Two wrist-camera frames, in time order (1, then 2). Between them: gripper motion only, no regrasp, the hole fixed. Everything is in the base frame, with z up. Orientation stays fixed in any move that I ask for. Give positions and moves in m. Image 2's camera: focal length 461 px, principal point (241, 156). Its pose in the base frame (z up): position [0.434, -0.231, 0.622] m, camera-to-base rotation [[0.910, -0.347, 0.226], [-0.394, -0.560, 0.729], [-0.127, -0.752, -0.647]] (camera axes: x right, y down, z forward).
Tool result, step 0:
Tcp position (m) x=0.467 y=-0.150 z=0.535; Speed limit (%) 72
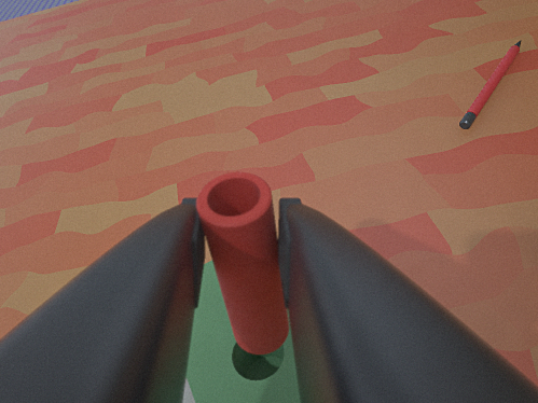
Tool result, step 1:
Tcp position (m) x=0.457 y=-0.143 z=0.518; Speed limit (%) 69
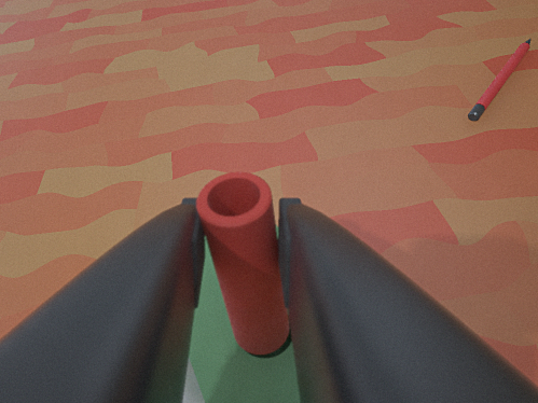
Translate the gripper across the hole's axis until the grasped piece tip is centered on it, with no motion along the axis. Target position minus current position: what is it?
x=0.001 y=-0.001 z=0.000
